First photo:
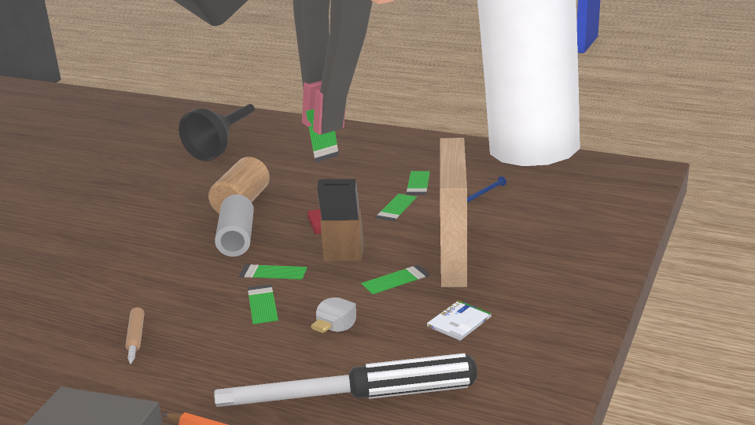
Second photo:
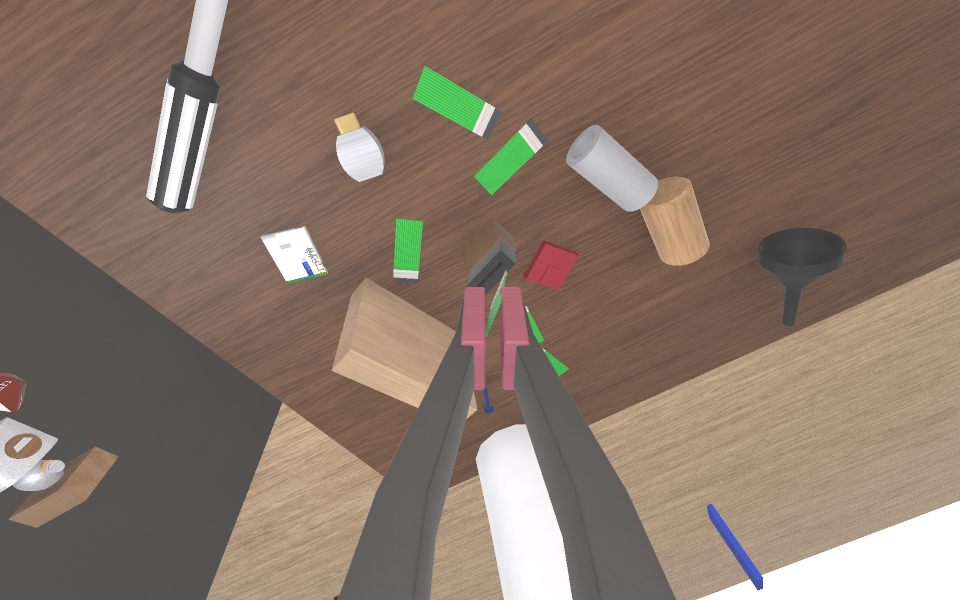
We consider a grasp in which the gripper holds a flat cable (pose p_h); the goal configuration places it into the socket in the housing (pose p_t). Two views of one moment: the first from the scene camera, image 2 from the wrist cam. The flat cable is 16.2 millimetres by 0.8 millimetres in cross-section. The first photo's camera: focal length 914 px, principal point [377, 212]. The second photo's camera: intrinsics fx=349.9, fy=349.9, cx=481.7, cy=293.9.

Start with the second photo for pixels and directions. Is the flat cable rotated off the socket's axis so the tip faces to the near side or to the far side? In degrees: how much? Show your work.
If it were straight, the flat cable would be seen about 19° from end-on
It's seen about 16° from end-on
Its back end leans 19 - 16 = 3° to the near side, so its tip points to the far side
So: Far side, 3°

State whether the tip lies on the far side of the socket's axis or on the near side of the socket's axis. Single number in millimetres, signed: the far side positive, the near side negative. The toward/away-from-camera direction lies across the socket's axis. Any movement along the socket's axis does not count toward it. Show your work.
The second photo: tip at [499, 285], socket at [490, 275]
The first photo: tip at [327, 158], socket at [336, 184]
Let g be the gap along the axis, d the offset away from the second photo's camera, and s the offset to the right in the second photo
s ≈ 4.8 mm
In the second photo it looks 4.0 mm out along the axis: 0.3 g + 0.95 d - 0.04 s = 4.0
In the first photo it looks 17.7 mm out along the axis: 0.73 g + 0.32 d + 0.6 s = 17.7
Solving: g = 21.3 mm, d = -2.3 mm
So: -2.3

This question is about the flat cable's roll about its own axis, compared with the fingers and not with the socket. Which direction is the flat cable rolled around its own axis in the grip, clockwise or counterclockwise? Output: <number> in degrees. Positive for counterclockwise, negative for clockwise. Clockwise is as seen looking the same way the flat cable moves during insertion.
-21

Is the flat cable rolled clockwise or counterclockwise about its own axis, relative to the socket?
Counterclockwise

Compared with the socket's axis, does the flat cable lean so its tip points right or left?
Right

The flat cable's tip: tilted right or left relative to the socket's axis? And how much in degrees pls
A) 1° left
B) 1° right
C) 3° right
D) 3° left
C

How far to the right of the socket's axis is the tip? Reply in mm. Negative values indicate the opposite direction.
4.8

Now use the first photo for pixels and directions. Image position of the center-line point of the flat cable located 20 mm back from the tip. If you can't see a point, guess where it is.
[323, 136]

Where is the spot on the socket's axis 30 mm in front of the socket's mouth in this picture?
[332, 150]

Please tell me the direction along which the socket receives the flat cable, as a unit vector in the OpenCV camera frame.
[0.06, 0.71, 0.70]

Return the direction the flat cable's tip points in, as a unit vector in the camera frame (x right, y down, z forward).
[0.08, 0.66, 0.75]

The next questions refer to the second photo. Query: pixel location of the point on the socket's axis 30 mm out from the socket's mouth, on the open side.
[487, 296]

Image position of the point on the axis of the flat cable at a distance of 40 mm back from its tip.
[492, 317]

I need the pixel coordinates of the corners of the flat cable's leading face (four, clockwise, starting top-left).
[505, 268], [507, 269], [493, 302], [492, 301]

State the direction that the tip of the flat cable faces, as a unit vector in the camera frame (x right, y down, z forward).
[0.11, -0.29, 0.95]

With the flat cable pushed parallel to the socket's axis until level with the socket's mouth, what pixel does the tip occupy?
[500, 272]

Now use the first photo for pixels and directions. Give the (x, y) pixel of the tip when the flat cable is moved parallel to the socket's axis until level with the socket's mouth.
[330, 181]

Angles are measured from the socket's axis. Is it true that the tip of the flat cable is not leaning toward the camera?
Yes

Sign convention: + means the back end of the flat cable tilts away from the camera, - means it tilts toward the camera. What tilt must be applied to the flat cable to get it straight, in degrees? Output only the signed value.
+4

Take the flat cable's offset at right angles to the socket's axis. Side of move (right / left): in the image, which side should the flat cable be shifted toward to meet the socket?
Right

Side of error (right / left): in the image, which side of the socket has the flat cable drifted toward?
Left
